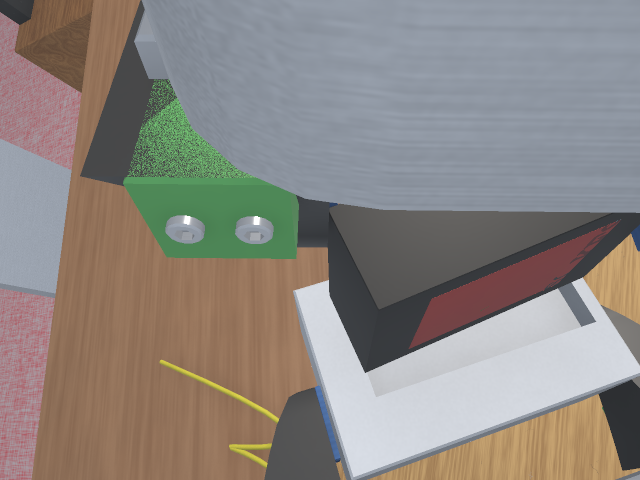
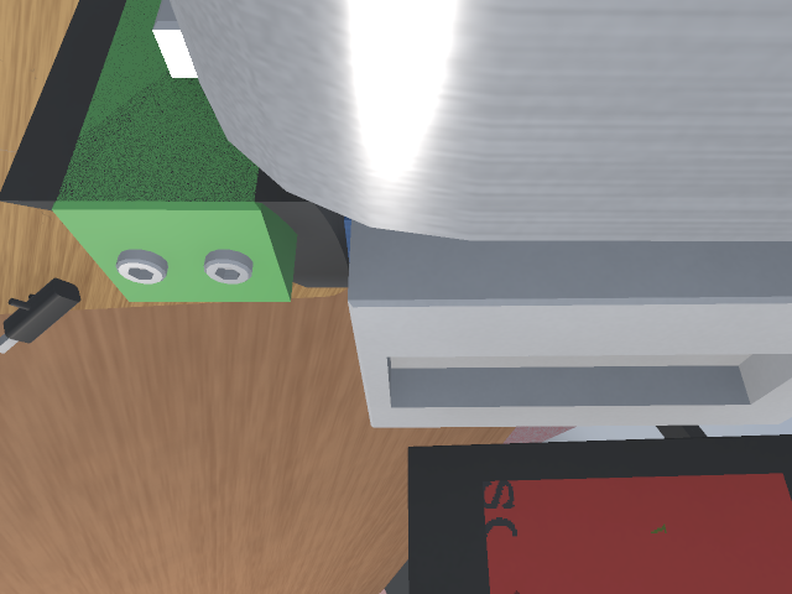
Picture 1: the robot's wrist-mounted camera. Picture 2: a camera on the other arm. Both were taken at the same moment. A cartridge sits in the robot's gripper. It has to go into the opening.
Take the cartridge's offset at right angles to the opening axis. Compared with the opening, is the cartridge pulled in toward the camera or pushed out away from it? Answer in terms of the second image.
Pushed out
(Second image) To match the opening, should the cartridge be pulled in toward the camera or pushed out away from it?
Pulled in
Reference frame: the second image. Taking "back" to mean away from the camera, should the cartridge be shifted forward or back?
forward
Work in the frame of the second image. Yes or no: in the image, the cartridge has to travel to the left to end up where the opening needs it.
Yes
